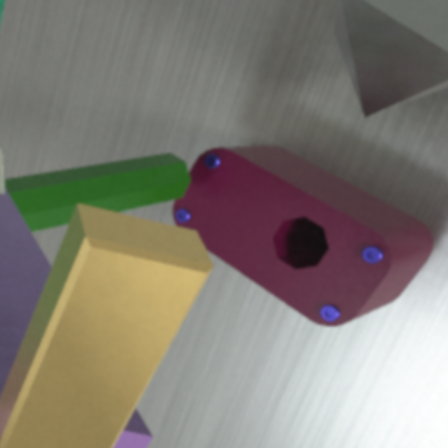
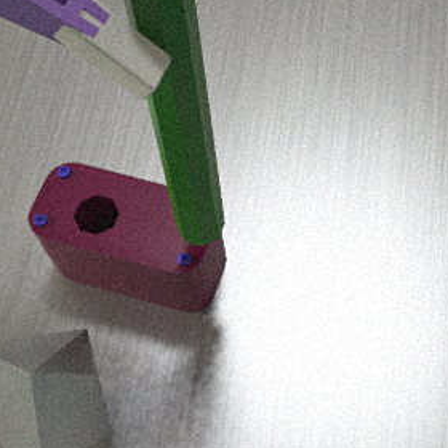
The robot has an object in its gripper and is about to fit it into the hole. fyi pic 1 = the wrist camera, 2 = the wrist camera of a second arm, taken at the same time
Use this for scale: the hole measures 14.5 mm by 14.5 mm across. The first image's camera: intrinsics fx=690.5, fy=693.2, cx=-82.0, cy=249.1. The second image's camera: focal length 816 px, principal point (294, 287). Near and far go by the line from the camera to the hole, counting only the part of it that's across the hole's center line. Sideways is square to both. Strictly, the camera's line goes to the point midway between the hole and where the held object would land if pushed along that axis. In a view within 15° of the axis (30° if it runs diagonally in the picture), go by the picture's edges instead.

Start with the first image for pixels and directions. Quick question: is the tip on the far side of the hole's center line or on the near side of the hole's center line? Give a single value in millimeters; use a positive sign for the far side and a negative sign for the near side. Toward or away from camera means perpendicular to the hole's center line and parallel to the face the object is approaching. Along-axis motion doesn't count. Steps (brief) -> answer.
The first image: tip at (169, 177), hole at (299, 243)
The second image: tip at (201, 226), hole at (96, 214)
Let g be the gap along the axis, d the offset away from the first image's camera, and s the offset downward in the first image
s ≈ -25.6 mm
In the first image it looks 28.4 mm out along the axis: 0.41 g + 0.9 d + 0.13 s = 28.4
In the second image it looks -16.5 mm out along the axis: 0.54 g - 0.05 d + 0.84 s = -16.5
Solving: g = 12.0 mm, d = 29.8 mm
Answer: 29.8
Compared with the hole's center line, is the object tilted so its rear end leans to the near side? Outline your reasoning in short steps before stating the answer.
If it were straight, the object would be seen about 32° from end-on
It's seen about 34° from end-on
Its rear end leans 34 - 32 = 2° to the far side, so its tip points to the near side
Answer: no
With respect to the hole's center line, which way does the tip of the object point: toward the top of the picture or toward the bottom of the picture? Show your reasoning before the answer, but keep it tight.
Tip at (169, 177)
50 mm back along its center line: (60, 198)
If it were straight, that would be at (64, 187)
The difference has a component of 10.0 px toward the bottom of the picture
At about 3.75 px/mm, that's 10.0 / 3.75 = 2.7 mm
Its rear end leans asin(2.7 / 50) = 3° that way, so its tip points toward the top of the picture
Answer: up
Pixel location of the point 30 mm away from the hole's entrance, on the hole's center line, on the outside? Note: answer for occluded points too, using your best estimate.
(248, 256)
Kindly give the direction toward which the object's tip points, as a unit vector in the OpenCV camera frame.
[0.80, -0.17, 0.58]
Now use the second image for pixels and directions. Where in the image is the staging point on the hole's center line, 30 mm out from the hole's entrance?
(73, 165)
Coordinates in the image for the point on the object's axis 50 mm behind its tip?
(182, 124)
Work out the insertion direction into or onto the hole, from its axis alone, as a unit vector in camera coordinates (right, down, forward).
[0.01, 0.42, 0.91]
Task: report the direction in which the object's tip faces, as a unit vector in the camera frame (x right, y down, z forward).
[0.00, 0.47, 0.88]
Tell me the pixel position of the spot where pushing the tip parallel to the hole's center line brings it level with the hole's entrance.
(205, 244)
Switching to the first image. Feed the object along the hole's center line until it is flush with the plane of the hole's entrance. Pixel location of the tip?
(190, 175)
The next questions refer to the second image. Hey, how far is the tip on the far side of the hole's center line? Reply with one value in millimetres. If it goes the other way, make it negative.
-24.3
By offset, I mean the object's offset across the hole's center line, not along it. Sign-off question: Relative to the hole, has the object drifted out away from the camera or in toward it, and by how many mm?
In toward the camera, 24.3 mm
